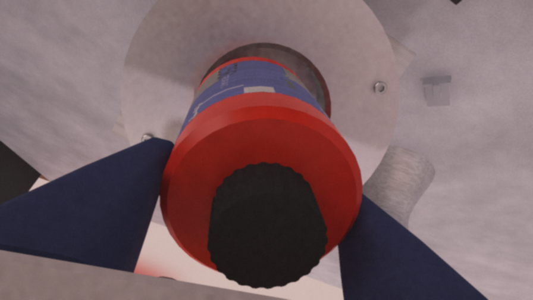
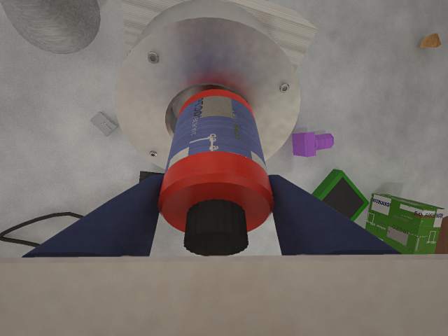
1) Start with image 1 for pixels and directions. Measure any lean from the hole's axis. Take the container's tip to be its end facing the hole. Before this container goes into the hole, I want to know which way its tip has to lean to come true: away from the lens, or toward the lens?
Away from the lens

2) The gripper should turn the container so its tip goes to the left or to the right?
So the tip goes to the right.

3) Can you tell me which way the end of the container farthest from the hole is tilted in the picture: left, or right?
Right

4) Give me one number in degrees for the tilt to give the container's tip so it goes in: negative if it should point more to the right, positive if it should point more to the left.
-2°

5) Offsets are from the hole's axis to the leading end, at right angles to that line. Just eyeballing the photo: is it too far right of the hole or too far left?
It's too far left.

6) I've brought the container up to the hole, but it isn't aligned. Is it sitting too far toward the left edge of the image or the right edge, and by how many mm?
The left edge, 4 mm
